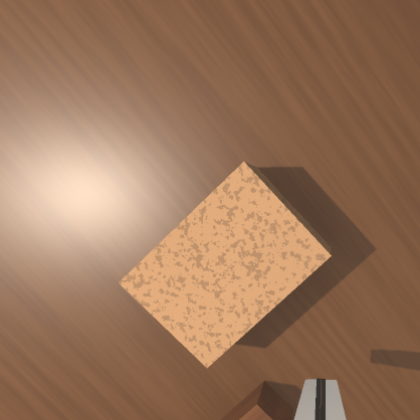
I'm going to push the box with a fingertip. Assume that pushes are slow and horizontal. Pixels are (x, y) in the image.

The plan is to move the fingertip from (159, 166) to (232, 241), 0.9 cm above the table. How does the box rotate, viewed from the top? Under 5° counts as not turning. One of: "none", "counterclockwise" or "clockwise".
clockwise
